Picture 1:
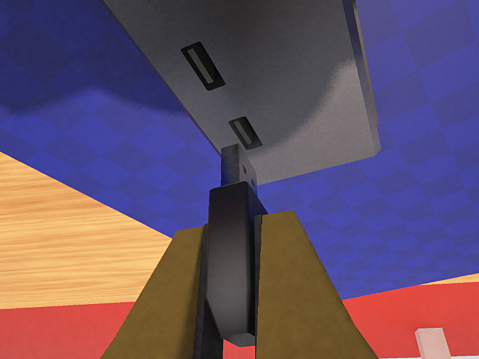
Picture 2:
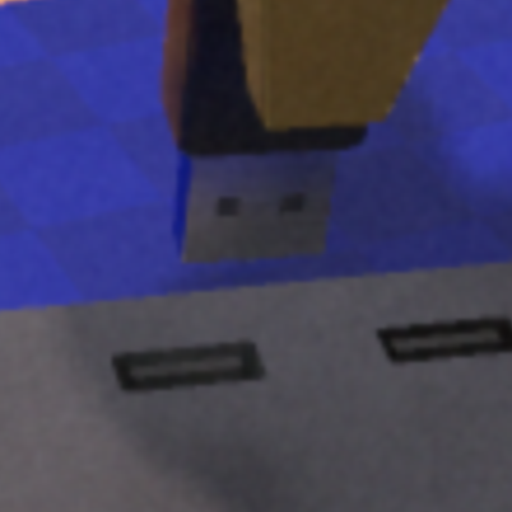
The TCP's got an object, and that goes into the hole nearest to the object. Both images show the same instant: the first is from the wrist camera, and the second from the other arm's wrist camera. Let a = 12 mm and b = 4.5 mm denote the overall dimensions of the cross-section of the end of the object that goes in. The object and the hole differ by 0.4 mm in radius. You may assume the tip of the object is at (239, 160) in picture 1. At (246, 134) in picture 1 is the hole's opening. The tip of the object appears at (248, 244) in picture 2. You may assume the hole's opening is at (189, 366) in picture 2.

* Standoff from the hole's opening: 12.1 mm
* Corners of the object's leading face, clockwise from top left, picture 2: (171, 232), (312, 223), (325, 256), (182, 266)
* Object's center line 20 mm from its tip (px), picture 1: (241, 233)
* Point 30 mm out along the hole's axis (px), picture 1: (246, 233)
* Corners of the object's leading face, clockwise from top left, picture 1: (220, 147), (238, 142), (256, 171), (240, 176)
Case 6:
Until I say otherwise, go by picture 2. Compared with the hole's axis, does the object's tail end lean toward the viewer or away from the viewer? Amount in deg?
1° toward
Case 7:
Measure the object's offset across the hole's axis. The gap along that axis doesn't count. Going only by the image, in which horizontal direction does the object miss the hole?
Rightward
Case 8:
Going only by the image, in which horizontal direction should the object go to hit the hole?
Leftward
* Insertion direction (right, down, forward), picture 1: [0.00, -0.81, 0.58]
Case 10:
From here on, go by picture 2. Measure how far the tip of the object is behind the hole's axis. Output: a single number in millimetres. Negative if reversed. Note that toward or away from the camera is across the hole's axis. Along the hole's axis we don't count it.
1.3
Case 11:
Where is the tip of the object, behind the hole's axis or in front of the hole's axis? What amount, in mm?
1.3 mm behind
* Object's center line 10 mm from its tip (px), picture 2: (259, 144)
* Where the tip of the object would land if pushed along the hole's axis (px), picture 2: (236, 361)
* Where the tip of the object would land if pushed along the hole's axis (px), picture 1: (239, 124)
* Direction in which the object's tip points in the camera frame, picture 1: [-0.02, -0.81, 0.59]
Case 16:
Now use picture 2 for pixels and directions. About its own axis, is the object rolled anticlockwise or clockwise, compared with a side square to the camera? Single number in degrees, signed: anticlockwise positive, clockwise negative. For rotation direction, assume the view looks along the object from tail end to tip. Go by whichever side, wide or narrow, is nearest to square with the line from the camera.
16
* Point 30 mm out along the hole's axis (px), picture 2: (214, 62)
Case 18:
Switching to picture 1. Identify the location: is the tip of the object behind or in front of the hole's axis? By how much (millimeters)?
3.8 mm in front
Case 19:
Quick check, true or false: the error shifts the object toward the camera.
True
